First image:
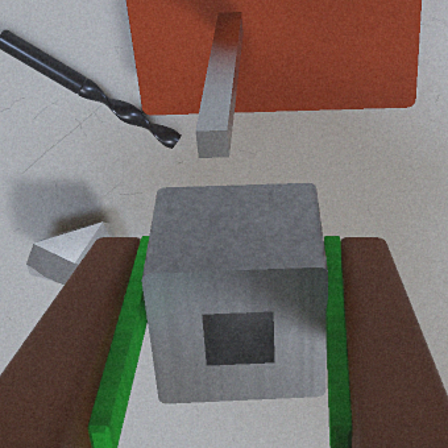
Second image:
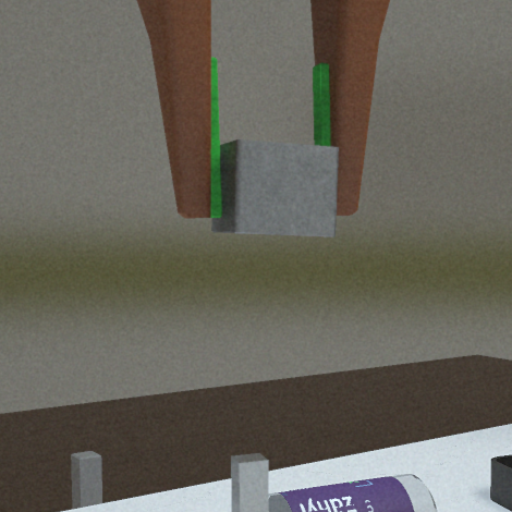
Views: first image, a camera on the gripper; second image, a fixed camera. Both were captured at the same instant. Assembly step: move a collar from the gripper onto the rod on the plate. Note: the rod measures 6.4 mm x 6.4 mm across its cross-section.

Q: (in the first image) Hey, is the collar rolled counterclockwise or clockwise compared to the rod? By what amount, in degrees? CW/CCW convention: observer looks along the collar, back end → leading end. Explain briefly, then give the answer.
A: Across its leading end, its midline runs from (163, 250) to (315, 245)
Matched to the rod, that would run from (163, 252) to (315, 243)
So it's rolled about 1° clockwise
Final answer: clockwise, 1 deg

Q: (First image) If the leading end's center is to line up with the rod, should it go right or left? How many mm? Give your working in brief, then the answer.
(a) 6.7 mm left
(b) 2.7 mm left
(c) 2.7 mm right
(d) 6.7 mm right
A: Leading end at (240, 247), rod at (212, 144)
Gap along the axis ≈ 47.6 mm
Pushed straight on, it lands at (251, 102)
Its miss has a component of 33.4 px right
Scale that way ≈ 4.98 px/mm
Offset = 33.4 / 4.98 = 6.7 mm
Final answer: a

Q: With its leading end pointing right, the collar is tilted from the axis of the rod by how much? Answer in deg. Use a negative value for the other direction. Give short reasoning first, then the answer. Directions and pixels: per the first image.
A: Leading end at (240, 247)
10 mm back along its center line: (239, 291)
If it were straight, that would be at (236, 292)
The difference has a component of 2.8 px right
At about 7.26 px/mm, that's 2.8 / 7.26 = 0.4 mm
Its back end leans asin(0.4 / 10) = 2° that way, so its leading end points left
Final answer: -2

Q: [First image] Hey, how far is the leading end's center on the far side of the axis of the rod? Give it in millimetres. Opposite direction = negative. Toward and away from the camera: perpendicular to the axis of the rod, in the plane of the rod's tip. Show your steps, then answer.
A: The first image: leading end at (240, 247), rod at (212, 144)
The second image: leading end at (271, 234), rod at (249, 458)
Let g be the gap along the axis, d the offset away from the first image's camera, and s the offset to the right in the first image
s ≈ 6.7 mm
In the first image it looks 14.6 mm out along the axis: 0.5 g + 0.86 d - 0.03 s = 14.6
In the second image it looks 48.9 mm out along the axis: 0.97 g - 0.25 d + 0.03 s = 48.9
Solving: g = 47.5 mm, d = -10.4 mm
Final answer: -10.4
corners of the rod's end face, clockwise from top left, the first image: (195, 131), (227, 130), (229, 157), (198, 158)
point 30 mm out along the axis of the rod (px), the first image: (199, 230)
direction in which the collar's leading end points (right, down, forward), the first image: [-0.06, -0.54, 0.84]
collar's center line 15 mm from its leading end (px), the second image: (273, 167)
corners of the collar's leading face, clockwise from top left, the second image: (210, 232), (303, 235), (337, 237), (235, 233)
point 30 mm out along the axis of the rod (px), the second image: (248, 318)
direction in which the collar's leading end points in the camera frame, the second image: [-0.04, 1.00, 0.07]
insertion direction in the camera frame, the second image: [0.00, 1.00, 0.08]
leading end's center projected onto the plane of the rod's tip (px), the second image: (273, 444)

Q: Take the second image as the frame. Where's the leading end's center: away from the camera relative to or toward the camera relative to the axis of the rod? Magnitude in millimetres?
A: away, 11.5 mm

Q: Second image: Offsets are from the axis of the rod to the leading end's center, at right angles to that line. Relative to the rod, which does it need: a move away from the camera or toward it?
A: toward
